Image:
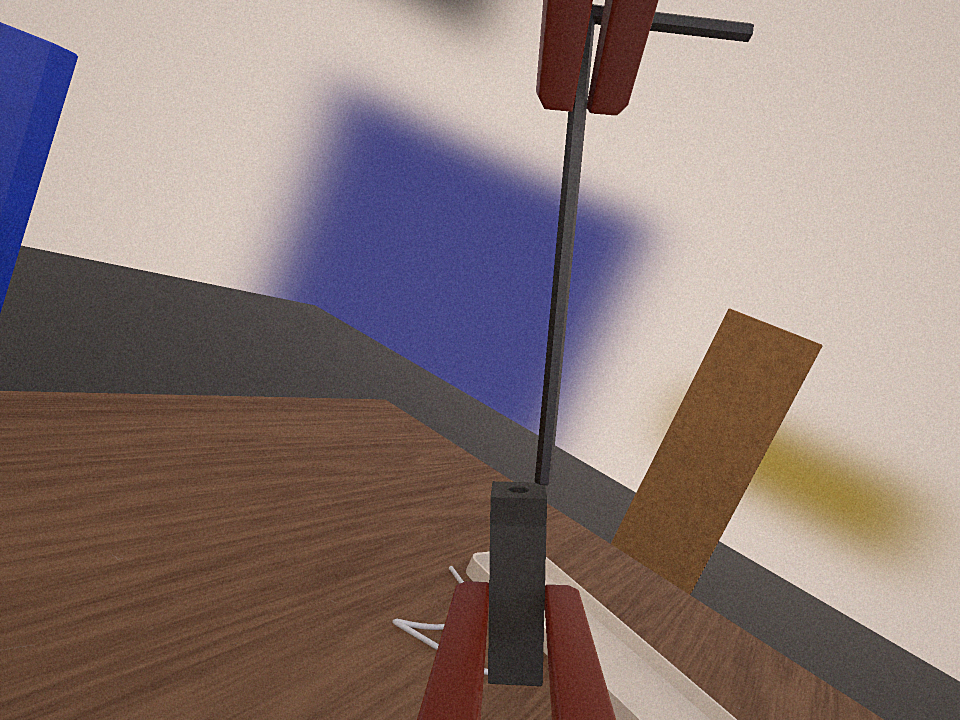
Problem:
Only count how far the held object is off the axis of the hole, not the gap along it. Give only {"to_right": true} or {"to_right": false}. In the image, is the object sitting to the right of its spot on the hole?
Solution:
{"to_right": true}
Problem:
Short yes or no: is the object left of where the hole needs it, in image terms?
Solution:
No
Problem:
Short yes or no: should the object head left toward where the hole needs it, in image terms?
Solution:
Yes
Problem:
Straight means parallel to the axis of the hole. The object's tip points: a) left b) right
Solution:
a
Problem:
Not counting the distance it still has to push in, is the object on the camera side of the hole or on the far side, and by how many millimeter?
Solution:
On the camera side, 1.2 mm.
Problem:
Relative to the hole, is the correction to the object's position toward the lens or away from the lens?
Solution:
Away from the lens
